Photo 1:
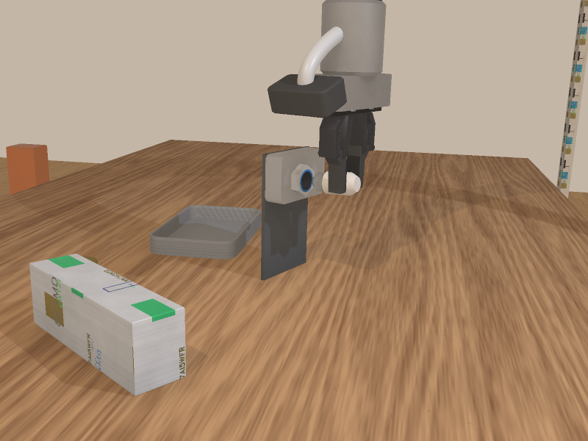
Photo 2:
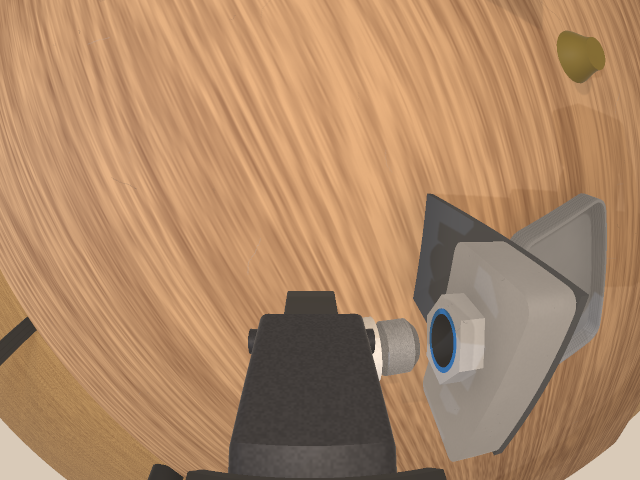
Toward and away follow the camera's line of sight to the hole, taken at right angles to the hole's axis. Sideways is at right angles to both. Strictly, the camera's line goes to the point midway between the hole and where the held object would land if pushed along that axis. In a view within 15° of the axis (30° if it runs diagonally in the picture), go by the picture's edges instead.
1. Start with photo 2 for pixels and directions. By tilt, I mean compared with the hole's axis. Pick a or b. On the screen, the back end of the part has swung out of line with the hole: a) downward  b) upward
a

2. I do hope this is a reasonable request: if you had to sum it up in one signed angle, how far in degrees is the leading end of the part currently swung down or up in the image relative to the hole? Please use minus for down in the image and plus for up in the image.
+5°
